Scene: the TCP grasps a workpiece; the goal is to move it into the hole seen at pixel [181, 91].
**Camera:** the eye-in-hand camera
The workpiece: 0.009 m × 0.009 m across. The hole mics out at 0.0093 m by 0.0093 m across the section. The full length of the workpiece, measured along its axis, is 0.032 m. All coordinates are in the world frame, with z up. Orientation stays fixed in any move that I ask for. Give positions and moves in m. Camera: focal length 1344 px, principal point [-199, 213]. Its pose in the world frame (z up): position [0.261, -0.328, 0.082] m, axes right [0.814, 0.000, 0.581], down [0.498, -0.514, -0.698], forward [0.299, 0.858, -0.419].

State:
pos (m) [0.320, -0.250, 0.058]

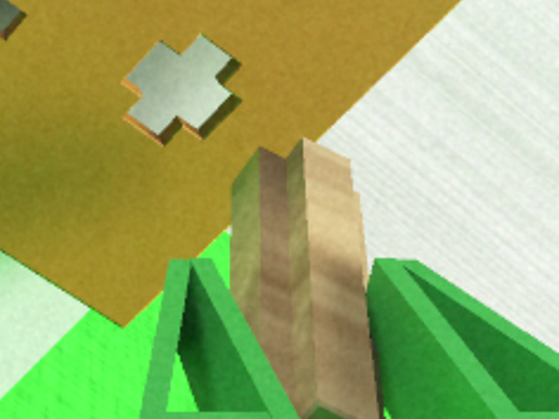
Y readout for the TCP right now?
-0.250 m
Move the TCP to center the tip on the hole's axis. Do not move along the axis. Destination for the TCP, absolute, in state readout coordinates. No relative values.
[0.310, -0.250, 0.057]
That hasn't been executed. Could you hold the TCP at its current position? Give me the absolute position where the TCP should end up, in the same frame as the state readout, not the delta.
[0.320, -0.250, 0.058]
